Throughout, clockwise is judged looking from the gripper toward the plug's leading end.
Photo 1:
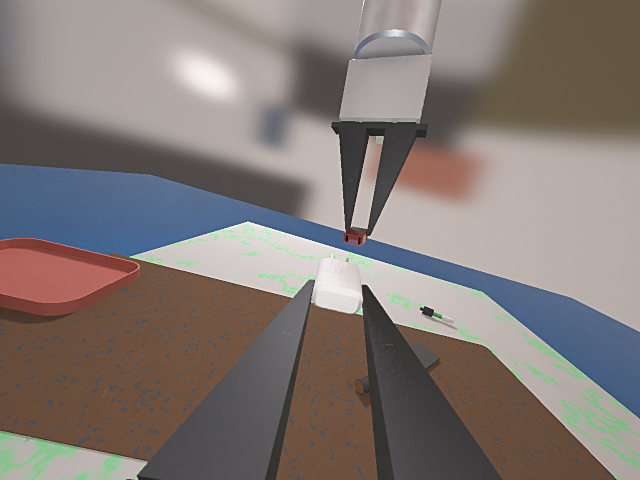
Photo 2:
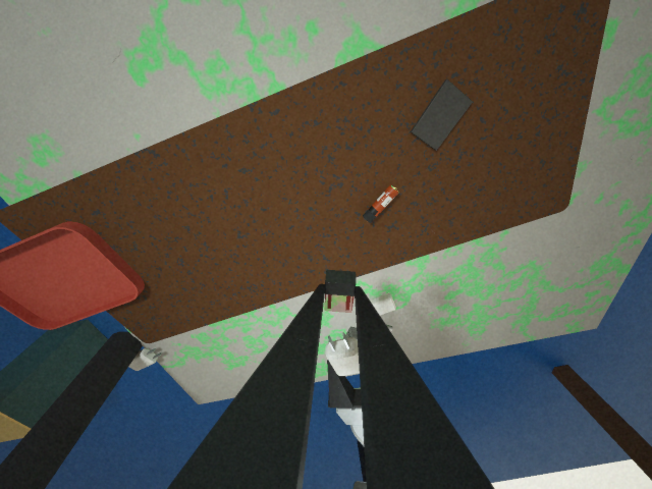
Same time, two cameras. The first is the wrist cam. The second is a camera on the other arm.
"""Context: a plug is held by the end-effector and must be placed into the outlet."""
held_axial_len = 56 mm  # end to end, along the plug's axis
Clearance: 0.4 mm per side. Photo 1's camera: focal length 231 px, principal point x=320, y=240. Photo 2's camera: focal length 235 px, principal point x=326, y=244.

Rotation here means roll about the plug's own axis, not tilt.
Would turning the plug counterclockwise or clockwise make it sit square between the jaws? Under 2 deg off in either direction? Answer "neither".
Counterclockwise
